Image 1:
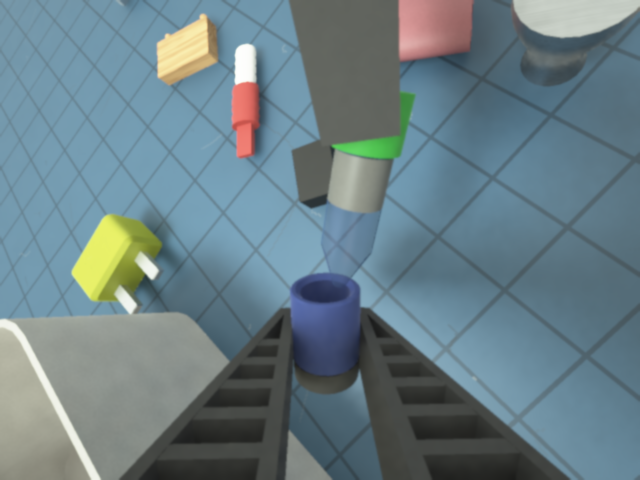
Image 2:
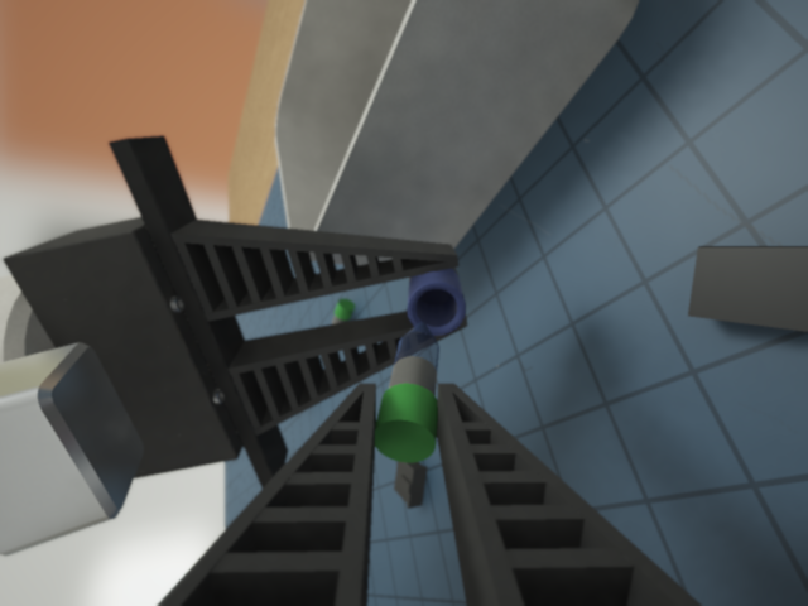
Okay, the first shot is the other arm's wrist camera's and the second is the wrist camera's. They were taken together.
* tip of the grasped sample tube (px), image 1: (338, 284)
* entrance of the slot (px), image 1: (325, 287)
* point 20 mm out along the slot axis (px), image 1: (323, 209)
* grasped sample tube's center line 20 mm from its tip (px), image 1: (354, 203)
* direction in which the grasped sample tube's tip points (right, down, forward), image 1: [-0.13, 0.89, 0.45]
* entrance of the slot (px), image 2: (436, 309)
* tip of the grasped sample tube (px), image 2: (422, 326)
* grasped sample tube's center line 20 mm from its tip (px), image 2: (415, 372)
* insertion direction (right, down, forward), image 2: [0.04, -0.38, 0.92]
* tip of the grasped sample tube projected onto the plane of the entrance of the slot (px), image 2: (422, 321)
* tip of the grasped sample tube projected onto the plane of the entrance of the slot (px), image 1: (339, 296)
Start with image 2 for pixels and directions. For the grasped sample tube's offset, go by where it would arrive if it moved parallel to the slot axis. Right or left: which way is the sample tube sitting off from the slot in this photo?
left
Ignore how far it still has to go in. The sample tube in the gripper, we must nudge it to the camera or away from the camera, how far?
To the camera, 3.6 mm.
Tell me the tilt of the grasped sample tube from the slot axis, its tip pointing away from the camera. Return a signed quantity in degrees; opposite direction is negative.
-9.7
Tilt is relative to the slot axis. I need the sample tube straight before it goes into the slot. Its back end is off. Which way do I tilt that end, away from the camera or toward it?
Toward the camera.
